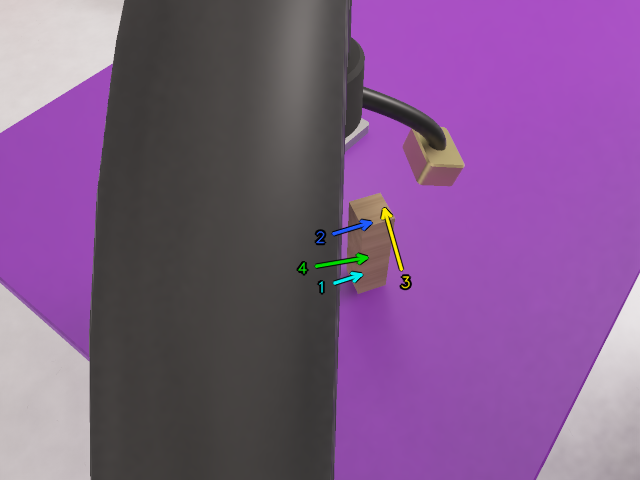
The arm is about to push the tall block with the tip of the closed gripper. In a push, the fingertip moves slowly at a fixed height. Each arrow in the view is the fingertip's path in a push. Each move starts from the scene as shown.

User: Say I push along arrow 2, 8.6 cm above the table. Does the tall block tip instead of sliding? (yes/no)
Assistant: yes

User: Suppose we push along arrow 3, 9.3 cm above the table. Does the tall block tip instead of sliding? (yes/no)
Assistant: yes

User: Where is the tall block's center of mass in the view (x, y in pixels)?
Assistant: [368, 246]
